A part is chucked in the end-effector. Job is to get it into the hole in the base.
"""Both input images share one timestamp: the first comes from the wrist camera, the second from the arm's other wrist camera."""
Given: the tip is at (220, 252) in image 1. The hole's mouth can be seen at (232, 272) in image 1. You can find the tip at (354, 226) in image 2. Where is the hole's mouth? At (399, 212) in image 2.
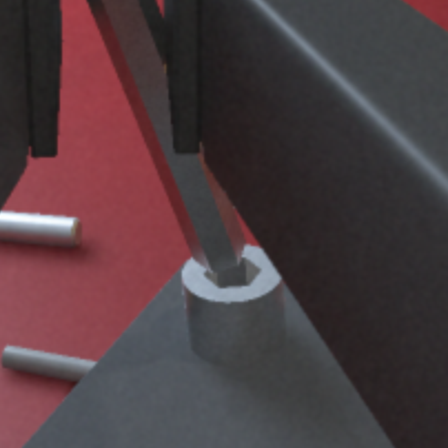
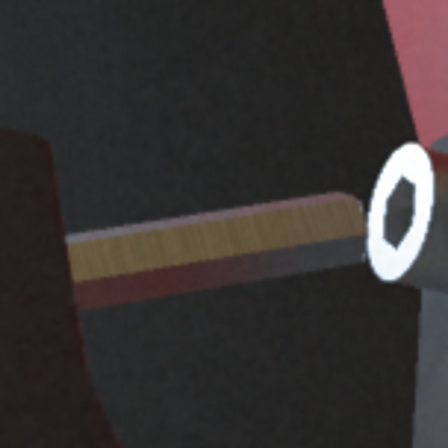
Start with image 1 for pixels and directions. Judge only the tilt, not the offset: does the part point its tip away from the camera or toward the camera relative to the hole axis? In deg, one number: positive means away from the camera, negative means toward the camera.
18
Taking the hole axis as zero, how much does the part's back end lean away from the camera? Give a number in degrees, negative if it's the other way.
-18
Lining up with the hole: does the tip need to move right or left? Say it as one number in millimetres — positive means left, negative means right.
-1.1
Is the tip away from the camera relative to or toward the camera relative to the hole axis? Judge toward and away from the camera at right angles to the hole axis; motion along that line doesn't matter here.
Toward
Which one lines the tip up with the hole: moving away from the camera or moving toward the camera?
Away
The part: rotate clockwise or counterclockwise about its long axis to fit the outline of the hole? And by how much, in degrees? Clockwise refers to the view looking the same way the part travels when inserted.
Clockwise, 8°
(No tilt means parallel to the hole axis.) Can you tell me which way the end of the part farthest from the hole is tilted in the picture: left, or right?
Left
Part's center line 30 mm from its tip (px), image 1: (146, 62)
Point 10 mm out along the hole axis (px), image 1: (226, 194)
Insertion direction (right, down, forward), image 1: [0.09, 0.94, 0.34]
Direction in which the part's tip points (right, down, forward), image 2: [0.96, -0.11, 0.24]
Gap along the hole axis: 3.7 mm
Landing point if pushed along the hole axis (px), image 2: (396, 236)
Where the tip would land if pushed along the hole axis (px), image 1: (223, 281)
